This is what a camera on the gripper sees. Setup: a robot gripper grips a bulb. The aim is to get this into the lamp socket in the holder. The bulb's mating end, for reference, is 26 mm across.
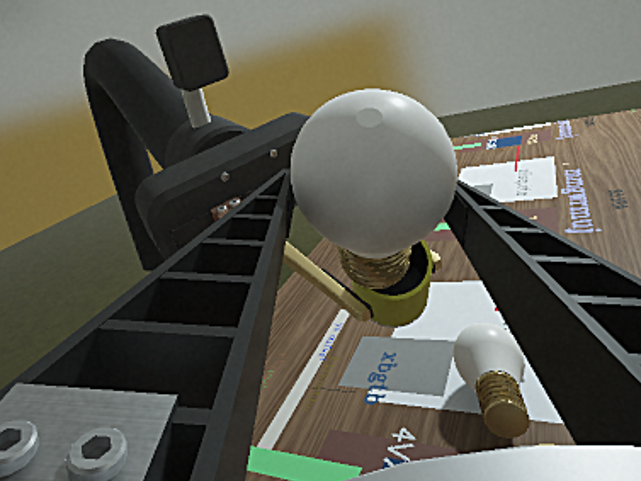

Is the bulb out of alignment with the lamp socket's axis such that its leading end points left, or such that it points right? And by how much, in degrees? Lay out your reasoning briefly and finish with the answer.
Leading end at [374, 256]
50 mm back along its center line: [371, 179]
If it were straight, that would be at [369, 179]
The difference has a component of 2.6 px right
At about 3.52 px/mm, that's 2.6 / 3.52 = 0.7 mm
Its back end leans asin(0.7 / 50) = 1° that way, so its leading end points left
Answer: Left, 1°

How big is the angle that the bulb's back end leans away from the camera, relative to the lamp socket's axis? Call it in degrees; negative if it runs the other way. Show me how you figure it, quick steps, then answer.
If it were straight, the bulb would be seen about 25° from end-on
It's seen about 25° from end-on
Its back end leans 25 - 25 = 0°
Answer: 0

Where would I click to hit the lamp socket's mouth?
[389, 259]

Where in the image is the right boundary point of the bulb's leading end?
[407, 256]

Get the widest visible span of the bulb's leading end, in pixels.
65 px

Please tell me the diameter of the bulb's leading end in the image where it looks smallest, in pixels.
59 px

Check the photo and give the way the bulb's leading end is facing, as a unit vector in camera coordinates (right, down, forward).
[0.15, 0.64, 0.75]

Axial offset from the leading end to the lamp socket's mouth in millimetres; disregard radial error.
2.4 mm

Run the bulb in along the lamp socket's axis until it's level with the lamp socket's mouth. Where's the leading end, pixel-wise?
[374, 259]
